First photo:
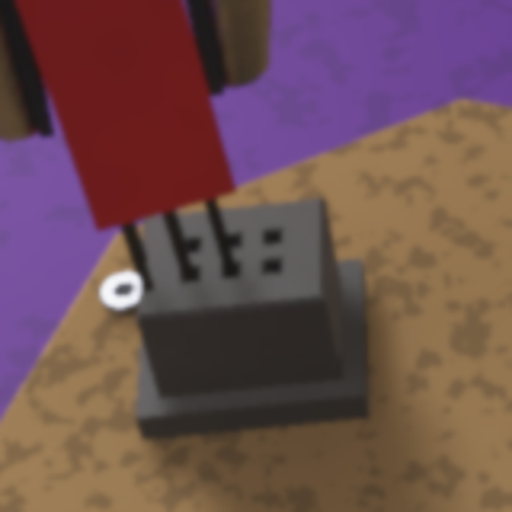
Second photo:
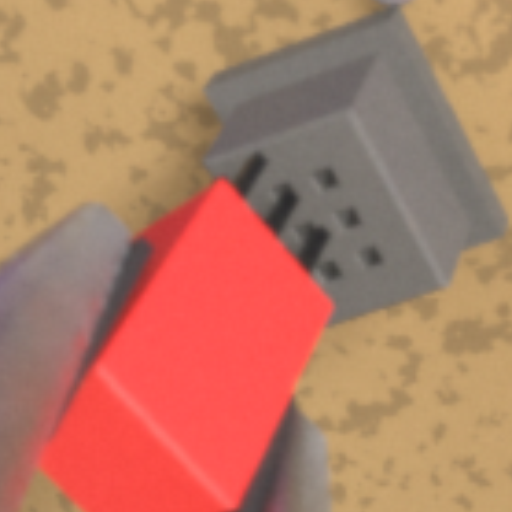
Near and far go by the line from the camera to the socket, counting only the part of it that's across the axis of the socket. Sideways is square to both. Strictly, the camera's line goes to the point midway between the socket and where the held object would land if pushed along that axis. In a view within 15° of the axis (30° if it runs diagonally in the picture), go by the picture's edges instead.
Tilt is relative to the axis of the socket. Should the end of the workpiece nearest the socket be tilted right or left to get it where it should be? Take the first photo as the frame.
left
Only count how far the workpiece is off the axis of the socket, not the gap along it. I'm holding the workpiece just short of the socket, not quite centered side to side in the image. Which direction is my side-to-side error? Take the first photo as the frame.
Leftward.
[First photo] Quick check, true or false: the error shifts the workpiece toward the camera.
True
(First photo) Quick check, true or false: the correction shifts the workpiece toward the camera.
False
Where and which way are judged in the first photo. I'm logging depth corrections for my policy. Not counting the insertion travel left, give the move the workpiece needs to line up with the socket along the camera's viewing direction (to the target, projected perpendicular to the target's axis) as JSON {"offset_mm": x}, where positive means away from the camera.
{"offset_mm": 1.3}
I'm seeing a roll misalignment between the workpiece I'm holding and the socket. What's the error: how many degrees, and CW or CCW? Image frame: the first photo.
12° CCW
